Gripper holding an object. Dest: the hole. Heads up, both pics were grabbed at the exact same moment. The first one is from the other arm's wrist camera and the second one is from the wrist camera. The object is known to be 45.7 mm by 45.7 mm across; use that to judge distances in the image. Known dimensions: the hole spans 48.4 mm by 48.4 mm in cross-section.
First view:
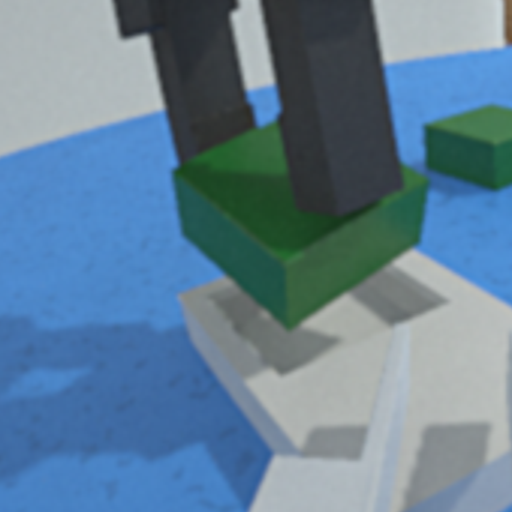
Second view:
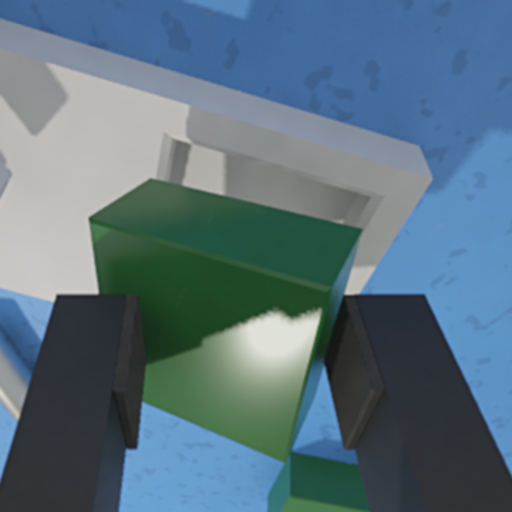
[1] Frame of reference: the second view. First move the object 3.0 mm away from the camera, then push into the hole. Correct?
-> Not yet. Swing the object's tail end 19 deg right and 4 deg away from the camera, pivoting on its leading end. Turn it 13 deg clockwise, as seen from its tail end. Then make that move, and slide it straight in.
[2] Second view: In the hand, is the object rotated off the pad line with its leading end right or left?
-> Right
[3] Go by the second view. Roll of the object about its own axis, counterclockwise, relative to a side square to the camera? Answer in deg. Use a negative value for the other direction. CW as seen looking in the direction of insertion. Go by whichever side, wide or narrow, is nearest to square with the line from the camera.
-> +26
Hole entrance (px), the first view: [320, 298]
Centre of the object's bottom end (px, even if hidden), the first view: [299, 240]
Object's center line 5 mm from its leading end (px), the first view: [299, 226]
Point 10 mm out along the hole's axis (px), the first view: [315, 267]
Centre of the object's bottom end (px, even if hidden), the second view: [239, 293]
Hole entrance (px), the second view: [242, 255]
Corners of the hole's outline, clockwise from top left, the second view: [170, 141], [372, 201], [295, 338], [142, 296]
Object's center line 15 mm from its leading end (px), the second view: [211, 329]
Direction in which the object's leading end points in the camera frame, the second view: [0.46, -0.57, 0.68]
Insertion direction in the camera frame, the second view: [0.15, -0.71, 0.69]
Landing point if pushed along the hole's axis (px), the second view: [246, 246]
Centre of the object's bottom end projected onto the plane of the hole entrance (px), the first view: [311, 302]
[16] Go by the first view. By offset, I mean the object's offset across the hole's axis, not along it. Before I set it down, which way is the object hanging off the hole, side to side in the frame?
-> Left
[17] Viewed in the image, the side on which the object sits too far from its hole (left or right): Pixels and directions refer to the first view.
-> Left
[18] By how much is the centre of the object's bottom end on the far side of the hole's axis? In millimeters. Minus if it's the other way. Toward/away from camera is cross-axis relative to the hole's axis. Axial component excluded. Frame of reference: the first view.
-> -1.1
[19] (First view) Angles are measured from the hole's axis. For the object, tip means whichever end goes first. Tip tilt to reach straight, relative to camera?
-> 19° toward the camera.
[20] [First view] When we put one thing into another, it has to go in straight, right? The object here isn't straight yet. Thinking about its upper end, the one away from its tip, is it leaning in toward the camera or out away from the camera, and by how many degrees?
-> In toward the camera, 19 degrees.
